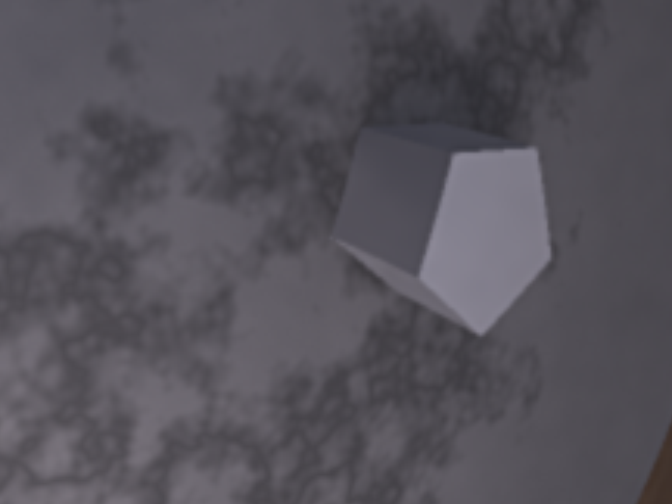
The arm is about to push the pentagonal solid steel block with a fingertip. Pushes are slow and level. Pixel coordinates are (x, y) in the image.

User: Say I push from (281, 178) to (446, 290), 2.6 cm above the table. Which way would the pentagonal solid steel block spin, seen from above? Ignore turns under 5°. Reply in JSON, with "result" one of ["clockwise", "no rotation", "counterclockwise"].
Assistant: {"result": "counterclockwise"}
